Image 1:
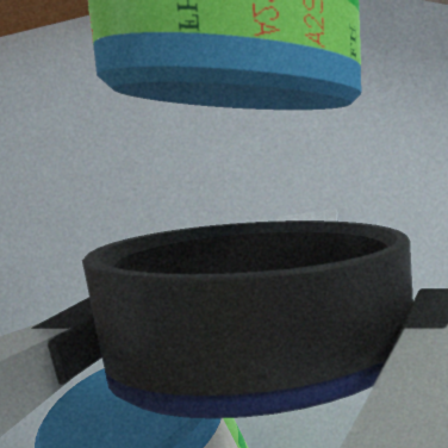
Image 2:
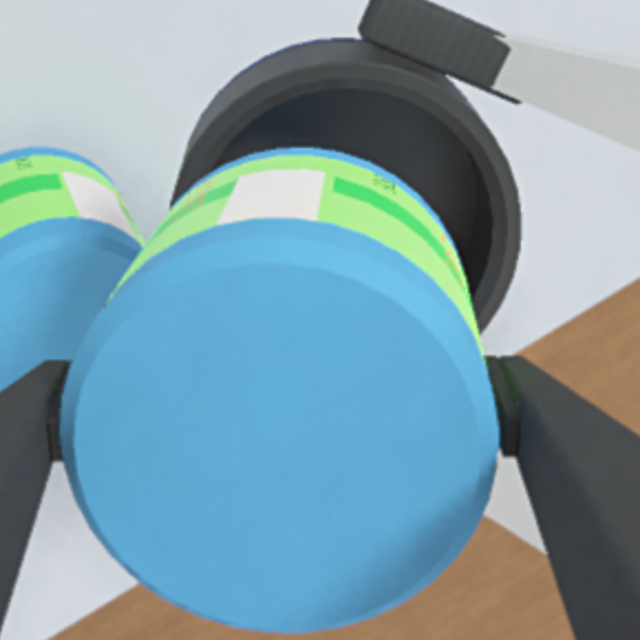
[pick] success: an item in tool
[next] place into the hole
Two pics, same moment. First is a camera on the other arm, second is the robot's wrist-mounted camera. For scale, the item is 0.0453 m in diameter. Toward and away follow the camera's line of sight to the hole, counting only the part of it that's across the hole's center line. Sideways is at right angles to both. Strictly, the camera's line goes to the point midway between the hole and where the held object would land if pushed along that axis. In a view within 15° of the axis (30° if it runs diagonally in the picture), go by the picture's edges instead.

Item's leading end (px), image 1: x=239, y=98
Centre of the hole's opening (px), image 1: x=258, y=242
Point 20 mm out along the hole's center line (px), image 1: x=245, y=134
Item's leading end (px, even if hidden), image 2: x=302, y=305
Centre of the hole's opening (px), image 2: x=345, y=241
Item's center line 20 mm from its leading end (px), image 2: x=292, y=359
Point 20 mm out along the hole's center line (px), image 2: x=352, y=286
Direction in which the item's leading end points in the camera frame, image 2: [0.06, -0.35, 0.93]
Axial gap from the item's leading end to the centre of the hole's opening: 26 mm
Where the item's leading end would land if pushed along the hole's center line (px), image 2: x=299, y=242
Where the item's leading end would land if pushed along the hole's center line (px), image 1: x=256, y=236
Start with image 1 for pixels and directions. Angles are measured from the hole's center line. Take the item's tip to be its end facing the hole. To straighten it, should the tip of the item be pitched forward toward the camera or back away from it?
The tip should be pitched back away from the camera.
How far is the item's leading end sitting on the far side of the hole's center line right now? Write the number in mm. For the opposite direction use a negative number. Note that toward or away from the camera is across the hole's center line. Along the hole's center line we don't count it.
7
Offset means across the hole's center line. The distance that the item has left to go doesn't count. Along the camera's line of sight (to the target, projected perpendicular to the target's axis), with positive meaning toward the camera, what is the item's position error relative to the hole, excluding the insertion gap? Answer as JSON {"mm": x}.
{"mm": -7}
